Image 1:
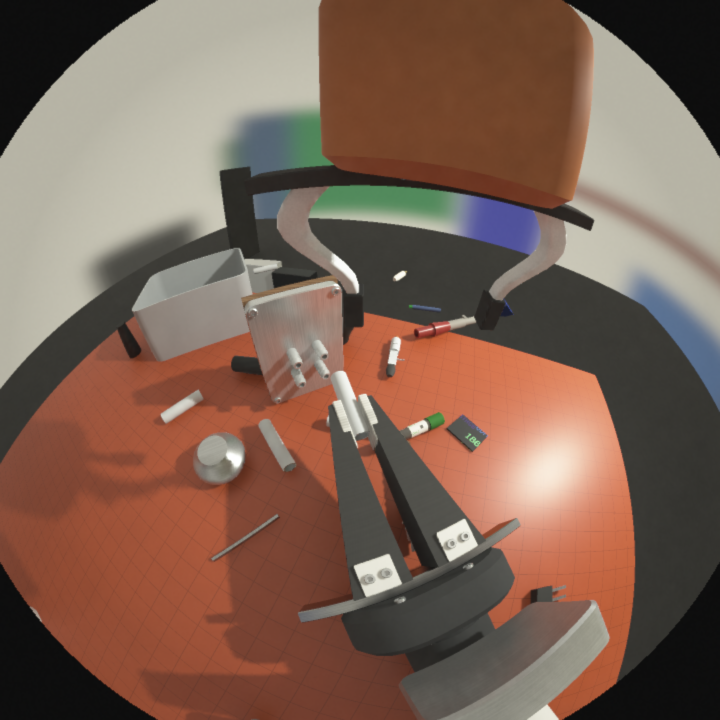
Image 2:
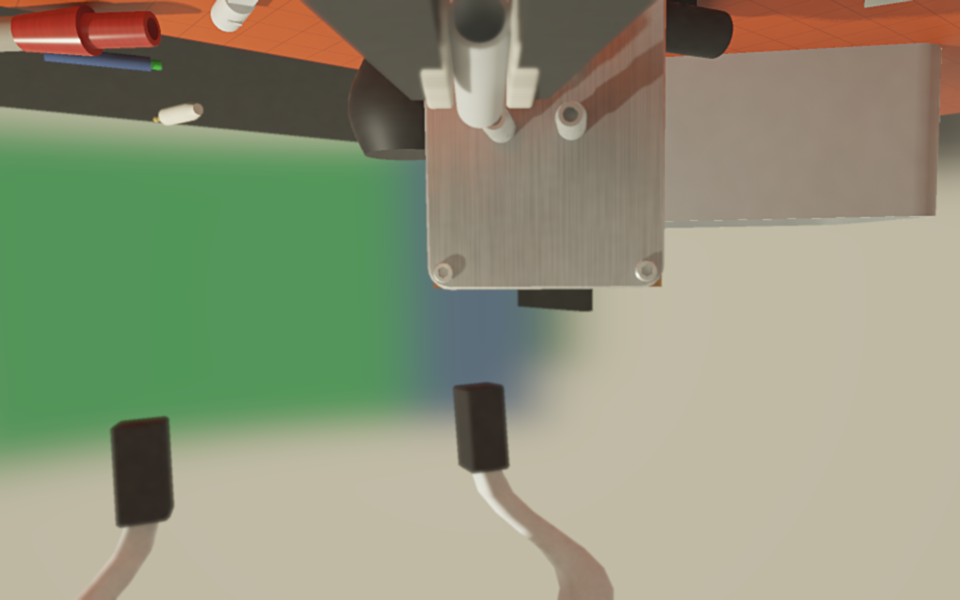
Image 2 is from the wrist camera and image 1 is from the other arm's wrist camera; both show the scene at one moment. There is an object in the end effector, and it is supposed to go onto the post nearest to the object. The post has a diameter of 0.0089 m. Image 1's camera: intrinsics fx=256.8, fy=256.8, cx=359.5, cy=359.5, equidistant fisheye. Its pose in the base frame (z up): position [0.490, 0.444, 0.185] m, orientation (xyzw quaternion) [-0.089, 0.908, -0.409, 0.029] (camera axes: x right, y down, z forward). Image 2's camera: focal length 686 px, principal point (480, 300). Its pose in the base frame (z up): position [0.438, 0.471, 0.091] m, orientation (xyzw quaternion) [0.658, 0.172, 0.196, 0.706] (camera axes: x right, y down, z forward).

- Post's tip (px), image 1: (324, 356)
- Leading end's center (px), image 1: (338, 376)
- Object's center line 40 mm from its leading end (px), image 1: (356, 424)
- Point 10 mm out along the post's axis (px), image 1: (329, 364)
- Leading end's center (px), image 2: (480, 105)
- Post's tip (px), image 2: (493, 117)
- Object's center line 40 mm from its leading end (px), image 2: (479, 38)
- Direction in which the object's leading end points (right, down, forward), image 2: [0.00, 0.04, 1.00]
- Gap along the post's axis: 25 mm
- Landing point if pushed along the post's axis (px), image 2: (493, 123)
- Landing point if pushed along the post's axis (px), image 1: (324, 355)

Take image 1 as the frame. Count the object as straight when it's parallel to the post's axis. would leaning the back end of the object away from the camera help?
no

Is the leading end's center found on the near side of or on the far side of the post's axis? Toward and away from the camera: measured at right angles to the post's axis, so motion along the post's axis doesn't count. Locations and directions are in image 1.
Near side

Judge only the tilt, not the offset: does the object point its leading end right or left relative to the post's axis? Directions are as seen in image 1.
Right

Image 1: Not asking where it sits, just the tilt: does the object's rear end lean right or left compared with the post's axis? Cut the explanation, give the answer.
Left

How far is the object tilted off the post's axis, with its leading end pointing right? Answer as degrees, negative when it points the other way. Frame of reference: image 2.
-9

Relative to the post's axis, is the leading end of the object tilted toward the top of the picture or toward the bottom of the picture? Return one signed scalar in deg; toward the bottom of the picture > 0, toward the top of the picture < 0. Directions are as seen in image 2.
6
